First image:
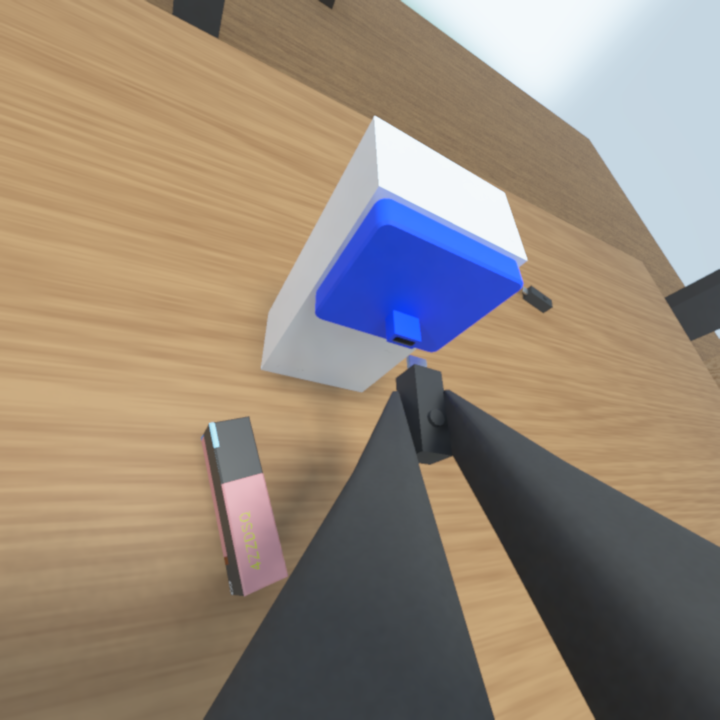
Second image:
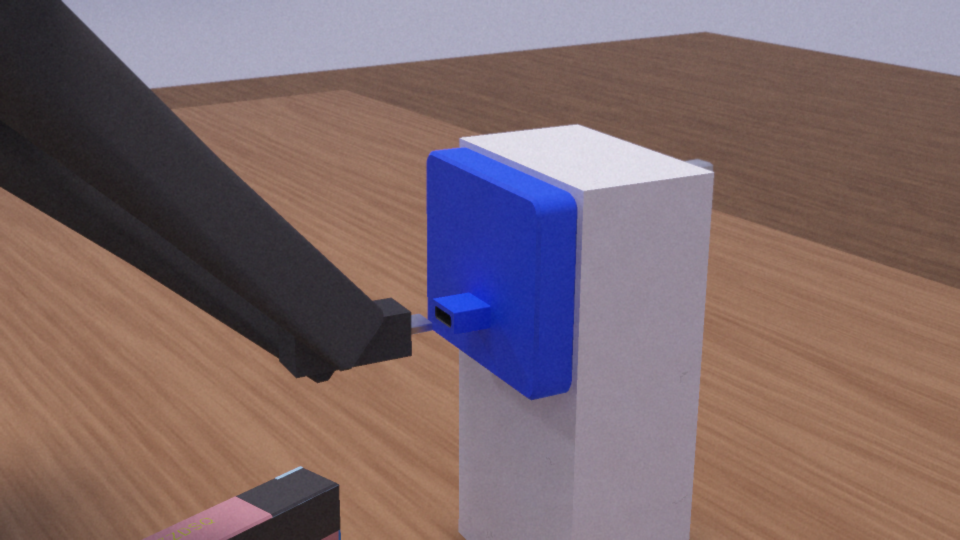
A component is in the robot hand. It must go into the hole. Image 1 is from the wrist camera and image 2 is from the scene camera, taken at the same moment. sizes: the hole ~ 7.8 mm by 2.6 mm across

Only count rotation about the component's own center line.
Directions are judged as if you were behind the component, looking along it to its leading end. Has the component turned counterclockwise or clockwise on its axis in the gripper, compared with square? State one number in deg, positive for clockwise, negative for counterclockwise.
+30

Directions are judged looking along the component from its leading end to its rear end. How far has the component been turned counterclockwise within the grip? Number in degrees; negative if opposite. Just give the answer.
+30

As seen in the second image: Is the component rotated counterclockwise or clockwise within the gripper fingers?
clockwise

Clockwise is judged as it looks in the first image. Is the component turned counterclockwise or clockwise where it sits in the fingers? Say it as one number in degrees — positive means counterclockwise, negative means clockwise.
-30
